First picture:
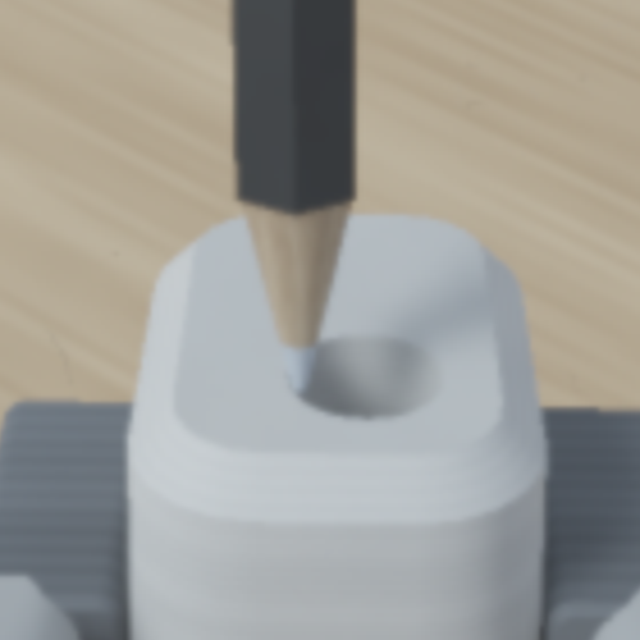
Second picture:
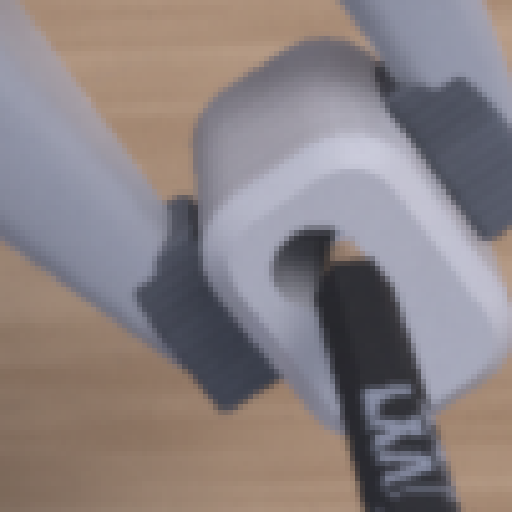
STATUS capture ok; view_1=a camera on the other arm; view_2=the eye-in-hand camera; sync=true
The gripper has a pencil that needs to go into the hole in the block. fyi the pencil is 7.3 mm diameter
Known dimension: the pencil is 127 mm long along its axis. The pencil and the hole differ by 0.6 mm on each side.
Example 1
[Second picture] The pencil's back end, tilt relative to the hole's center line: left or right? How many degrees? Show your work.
Leading end at (339, 235)
30 mm back along its center line: (380, 392)
If it were straight, that would be at (373, 393)
The difference has a component of 7.5 px right
At about 12.3 px/mm, that's 7.5 / 12.3 = 0.6 mm
Its back end leans asin(0.6 / 30) = 1° that way, so its leading end points left
=> right, 1°
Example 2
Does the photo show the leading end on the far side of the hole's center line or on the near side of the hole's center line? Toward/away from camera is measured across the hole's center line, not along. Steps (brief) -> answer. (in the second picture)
The second picture: leading end at (339, 235), hole at (317, 268)
The first picture: leading end at (299, 388), hole at (365, 375)
Let g be the gap along the axis, d the offset away from the second picture's camera, and s the offset to the right in the second picture
s ≈ 2.6 mm
In the second picture it looks -2.5 mm out along the axis: 0.45 g + 0.9 d - 0.01 s = -2.5
In the first picture it looks -0.7 mm out along the axis: 0.86 g + 0.47 d + 0.19 s = -0.7
Solving: g = 0.2 mm, d = -2.8 mm
=> near side
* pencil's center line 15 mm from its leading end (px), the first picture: (296, 124)
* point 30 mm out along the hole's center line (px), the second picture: (348, 429)
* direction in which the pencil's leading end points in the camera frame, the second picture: [-0.21, -0.36, 0.91]
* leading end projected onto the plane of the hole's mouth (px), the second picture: (338, 235)
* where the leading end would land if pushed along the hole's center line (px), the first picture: (299, 391)
